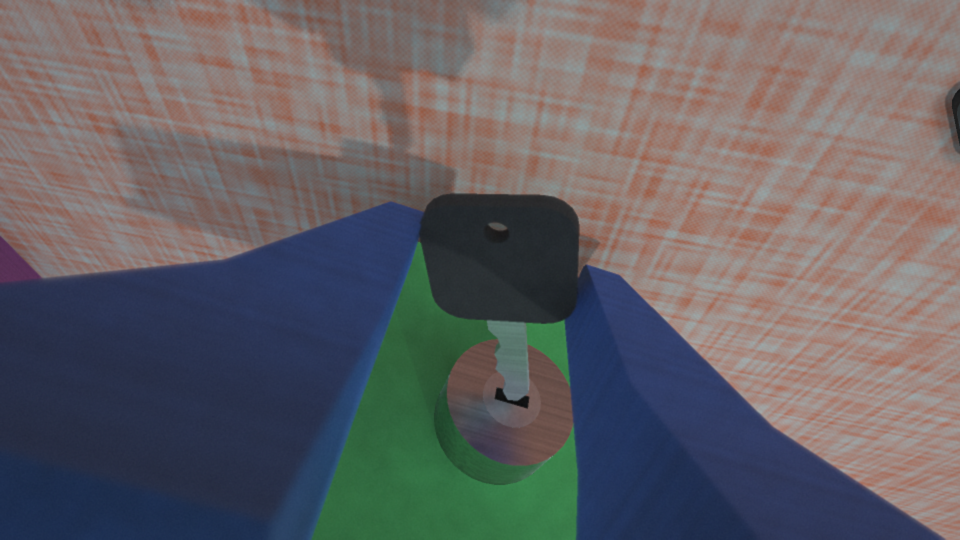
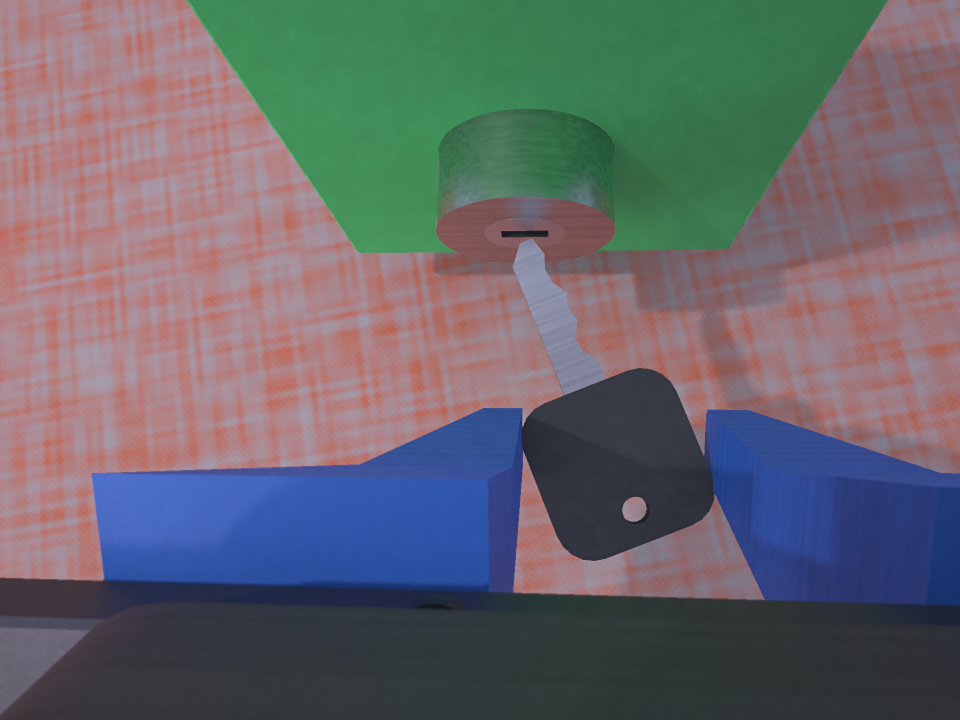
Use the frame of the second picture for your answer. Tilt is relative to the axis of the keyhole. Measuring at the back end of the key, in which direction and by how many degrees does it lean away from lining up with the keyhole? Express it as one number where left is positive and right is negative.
-22°

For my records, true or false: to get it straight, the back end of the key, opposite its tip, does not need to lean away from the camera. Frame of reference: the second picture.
True

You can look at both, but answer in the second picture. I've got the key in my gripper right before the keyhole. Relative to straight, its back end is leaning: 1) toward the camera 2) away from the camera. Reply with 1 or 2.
2
